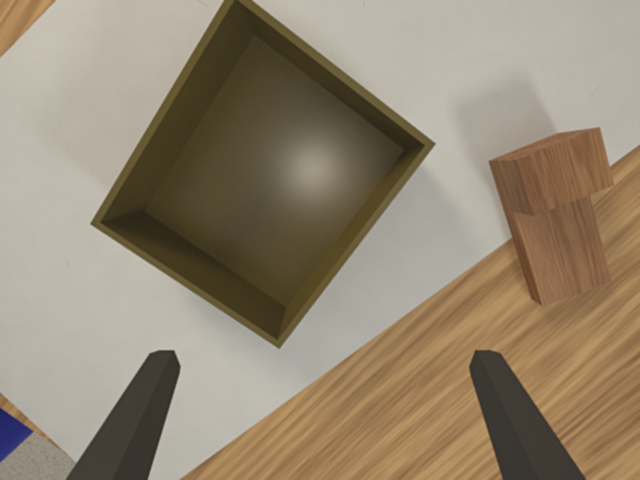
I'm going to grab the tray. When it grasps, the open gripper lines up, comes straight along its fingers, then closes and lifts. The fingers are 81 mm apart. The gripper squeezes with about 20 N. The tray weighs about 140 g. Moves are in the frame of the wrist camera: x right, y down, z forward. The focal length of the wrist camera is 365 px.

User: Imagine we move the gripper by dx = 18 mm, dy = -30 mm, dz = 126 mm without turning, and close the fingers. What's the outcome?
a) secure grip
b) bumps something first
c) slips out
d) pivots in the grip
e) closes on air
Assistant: a

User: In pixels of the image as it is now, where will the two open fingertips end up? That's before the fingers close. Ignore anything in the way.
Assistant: (285, 243) and (416, 243)
